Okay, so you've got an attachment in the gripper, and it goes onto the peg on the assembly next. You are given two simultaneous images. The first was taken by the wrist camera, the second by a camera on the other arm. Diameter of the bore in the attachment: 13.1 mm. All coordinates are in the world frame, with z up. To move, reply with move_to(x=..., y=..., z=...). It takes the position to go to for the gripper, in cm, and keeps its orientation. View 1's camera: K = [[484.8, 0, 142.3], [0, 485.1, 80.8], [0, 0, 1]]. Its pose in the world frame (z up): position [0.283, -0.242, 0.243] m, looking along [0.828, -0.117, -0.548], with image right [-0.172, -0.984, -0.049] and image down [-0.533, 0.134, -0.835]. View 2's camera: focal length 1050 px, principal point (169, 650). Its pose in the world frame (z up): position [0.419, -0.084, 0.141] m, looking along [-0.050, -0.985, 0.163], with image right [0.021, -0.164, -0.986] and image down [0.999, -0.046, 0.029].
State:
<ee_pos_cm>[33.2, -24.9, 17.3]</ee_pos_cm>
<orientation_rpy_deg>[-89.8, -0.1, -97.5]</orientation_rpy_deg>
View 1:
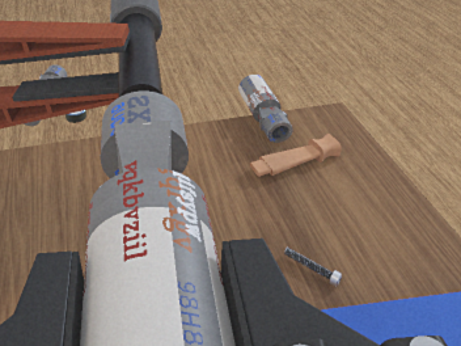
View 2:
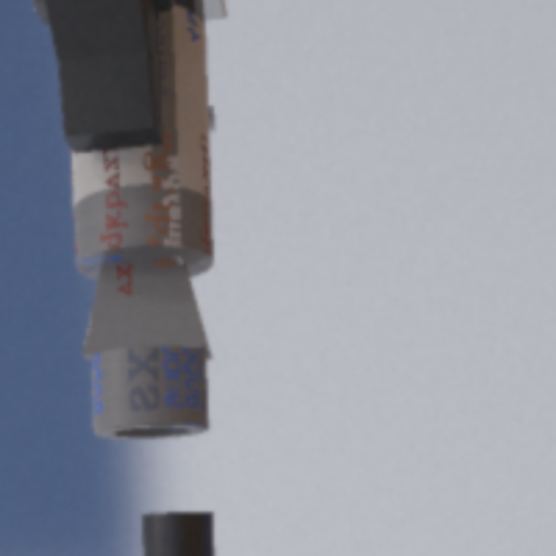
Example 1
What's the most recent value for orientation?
[-89.8, -0.1, -97.5]

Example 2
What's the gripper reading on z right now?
17.3 cm

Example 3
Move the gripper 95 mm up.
move_to(x=33.2, y=-24.9, z=26.8)
